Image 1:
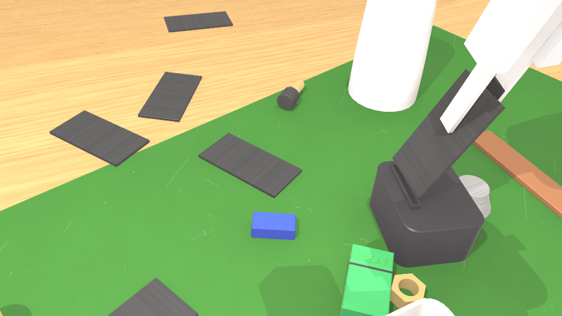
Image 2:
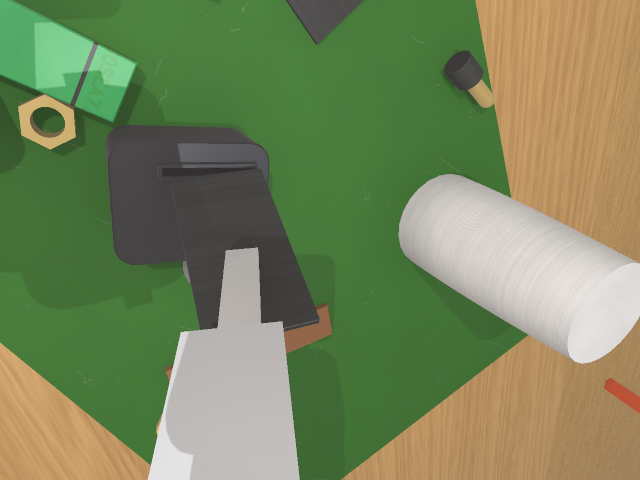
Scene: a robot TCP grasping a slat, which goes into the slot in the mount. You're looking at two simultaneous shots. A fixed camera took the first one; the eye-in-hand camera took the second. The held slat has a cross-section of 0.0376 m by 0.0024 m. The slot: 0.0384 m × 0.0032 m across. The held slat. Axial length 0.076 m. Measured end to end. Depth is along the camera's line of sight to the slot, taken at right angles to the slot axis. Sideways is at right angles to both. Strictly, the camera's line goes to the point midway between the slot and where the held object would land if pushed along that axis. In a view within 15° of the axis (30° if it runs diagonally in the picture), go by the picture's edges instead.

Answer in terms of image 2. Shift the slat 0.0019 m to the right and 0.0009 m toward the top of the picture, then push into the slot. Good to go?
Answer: Not yet. That move goes the wrong way. Tilt the slat's tail end 2.9° to the right and 25.2° toward the top of the picture, pivoting on its tip. Turn it 8.5° clockwise, as seen from its tail end. Shift the slat 0.0019 m to the left and 0.0009 m toward the top of the picture. Then slide it straight in.
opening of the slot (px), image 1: (404,183)
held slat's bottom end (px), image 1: (405,177)
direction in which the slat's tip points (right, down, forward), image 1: [-0.47, 0.71, 0.52]
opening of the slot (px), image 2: (210,172)
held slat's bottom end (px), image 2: (216,175)
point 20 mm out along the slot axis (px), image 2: (222,186)
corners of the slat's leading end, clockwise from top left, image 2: (169,179), (260,168), (260,172), (170,183)
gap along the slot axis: 0.0030 m
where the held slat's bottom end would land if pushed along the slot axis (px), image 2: (215,173)
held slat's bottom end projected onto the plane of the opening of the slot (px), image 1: (404,181)
